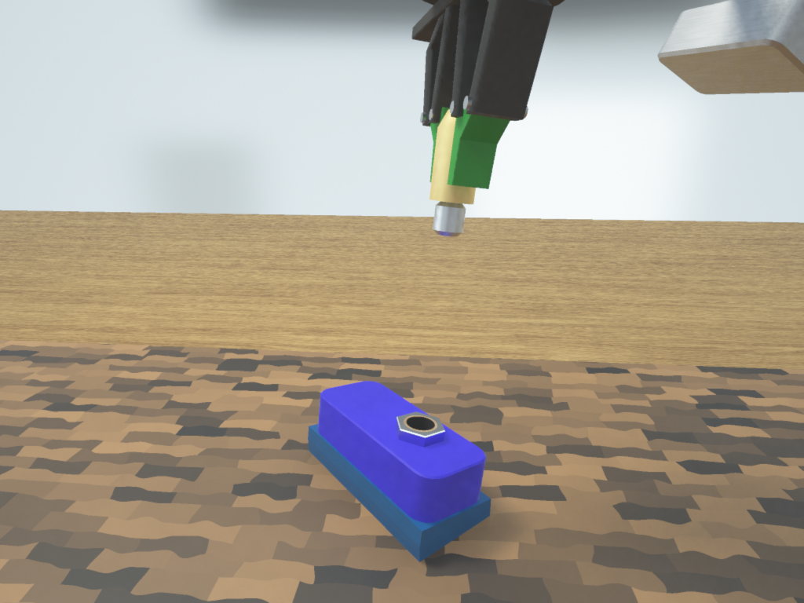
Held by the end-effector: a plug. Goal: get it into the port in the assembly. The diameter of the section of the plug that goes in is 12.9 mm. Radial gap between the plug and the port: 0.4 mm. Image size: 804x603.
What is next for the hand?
Shift the plug 0.8 mm to the left. Then slide it straight in.
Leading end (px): (447, 235)
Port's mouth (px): (420, 423)
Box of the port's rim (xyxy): [406, 416, 434, 430]
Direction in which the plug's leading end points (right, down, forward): [-0.11, 0.97, 0.24]
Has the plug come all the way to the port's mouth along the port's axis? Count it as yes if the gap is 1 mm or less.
No
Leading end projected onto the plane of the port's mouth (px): (422, 423)
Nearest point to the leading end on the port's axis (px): (445, 235)
